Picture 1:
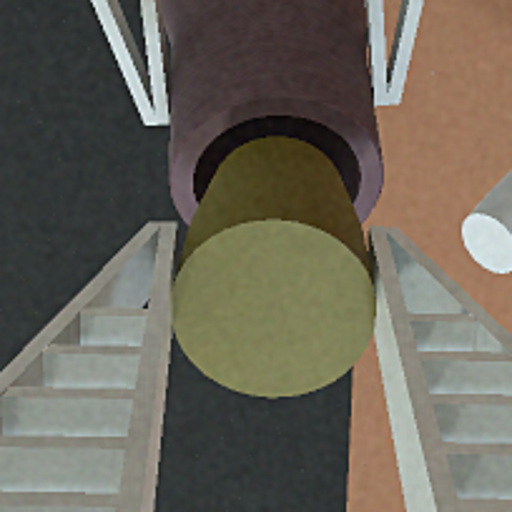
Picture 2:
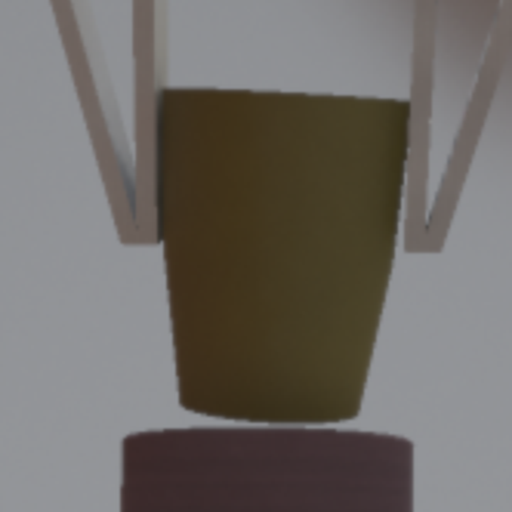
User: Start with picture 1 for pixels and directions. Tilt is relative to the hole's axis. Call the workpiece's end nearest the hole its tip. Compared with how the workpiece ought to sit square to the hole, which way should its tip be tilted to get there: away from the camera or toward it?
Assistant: Toward it

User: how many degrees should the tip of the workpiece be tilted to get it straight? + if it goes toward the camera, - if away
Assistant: +15°

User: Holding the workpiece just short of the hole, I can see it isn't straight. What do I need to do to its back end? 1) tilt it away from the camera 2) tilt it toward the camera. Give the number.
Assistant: 1

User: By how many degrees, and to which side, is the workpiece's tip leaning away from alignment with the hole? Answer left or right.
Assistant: 3 degrees, right

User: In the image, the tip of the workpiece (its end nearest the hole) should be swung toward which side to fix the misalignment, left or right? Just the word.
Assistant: left

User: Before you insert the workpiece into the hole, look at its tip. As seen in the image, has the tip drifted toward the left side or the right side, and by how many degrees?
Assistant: The right side, 3 degrees
